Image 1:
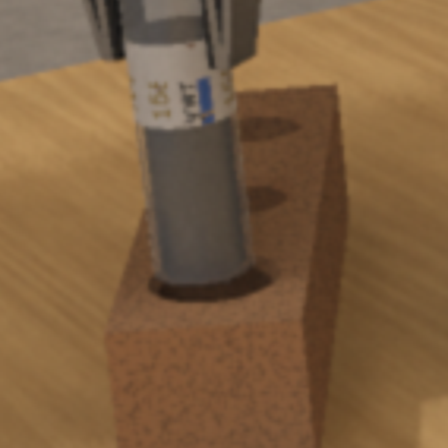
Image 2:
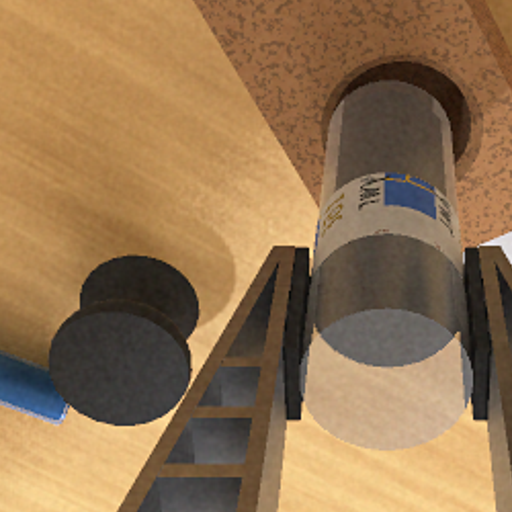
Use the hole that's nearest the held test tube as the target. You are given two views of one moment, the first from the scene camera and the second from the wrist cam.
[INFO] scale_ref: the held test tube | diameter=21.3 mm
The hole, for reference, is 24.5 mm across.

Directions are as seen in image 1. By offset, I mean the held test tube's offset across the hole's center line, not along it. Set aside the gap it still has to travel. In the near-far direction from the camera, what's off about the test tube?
It's too far from the camera.

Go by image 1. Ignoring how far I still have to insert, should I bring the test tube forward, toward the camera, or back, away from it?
I should bring it forward.

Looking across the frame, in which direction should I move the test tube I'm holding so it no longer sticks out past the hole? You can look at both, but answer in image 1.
To the right.
